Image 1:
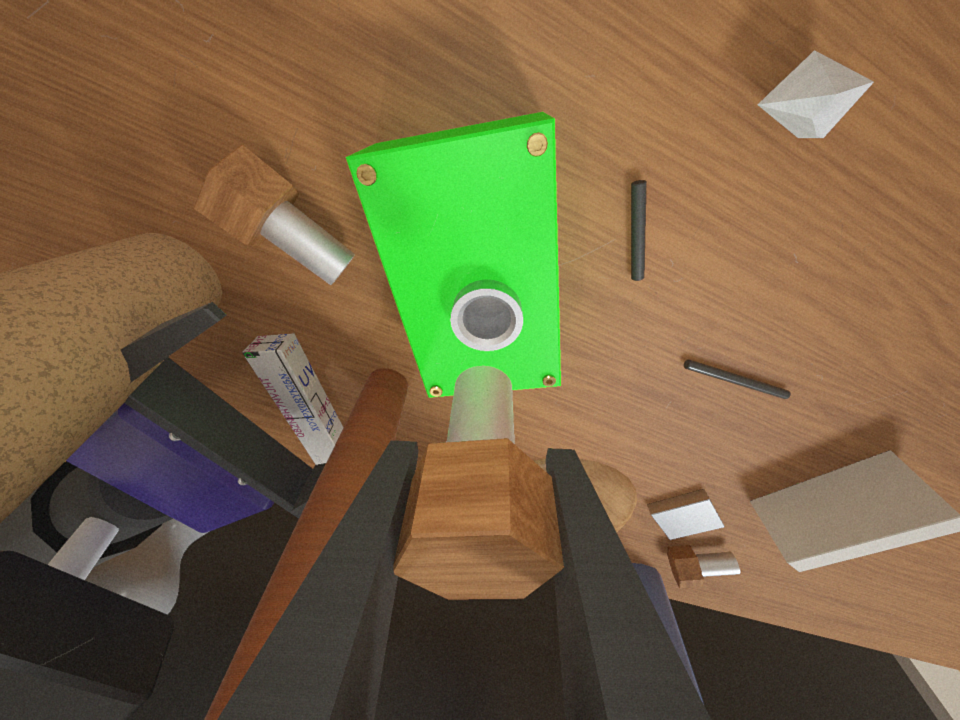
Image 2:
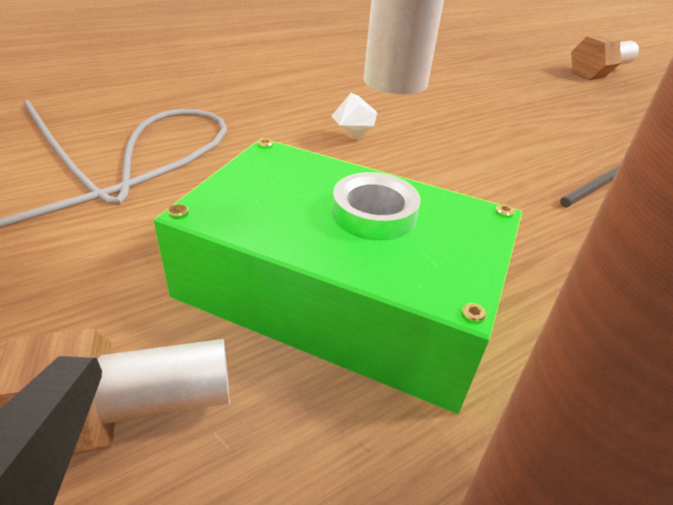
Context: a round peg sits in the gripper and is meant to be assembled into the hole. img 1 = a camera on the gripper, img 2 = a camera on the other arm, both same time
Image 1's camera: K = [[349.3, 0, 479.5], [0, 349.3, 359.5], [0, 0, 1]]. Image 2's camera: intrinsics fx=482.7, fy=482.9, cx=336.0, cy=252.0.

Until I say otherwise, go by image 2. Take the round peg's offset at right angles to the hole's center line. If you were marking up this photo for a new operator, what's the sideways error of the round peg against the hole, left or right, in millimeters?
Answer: Right, 1 mm
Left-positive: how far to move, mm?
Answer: 1 mm
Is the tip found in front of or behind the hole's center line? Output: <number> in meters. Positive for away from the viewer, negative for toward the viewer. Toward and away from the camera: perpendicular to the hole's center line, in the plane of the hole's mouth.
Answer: 0.000
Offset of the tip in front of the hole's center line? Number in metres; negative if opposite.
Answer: 0.000
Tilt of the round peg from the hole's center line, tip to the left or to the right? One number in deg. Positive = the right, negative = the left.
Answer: 0.0
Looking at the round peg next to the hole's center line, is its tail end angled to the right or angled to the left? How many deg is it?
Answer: 0.0 degrees
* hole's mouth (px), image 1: [486, 321]
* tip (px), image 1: [483, 387]
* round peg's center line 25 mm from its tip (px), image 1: [479, 457]
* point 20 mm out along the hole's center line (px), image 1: [485, 353]
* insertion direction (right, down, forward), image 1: [0.04, -0.62, 0.79]
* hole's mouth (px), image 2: [376, 194]
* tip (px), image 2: [395, 81]
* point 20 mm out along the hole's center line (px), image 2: [385, 136]
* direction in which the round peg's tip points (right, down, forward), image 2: [-0.07, 0.77, 0.64]
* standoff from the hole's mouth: 0.036 m
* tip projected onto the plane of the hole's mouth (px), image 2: [378, 195]
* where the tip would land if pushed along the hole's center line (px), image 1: [486, 323]
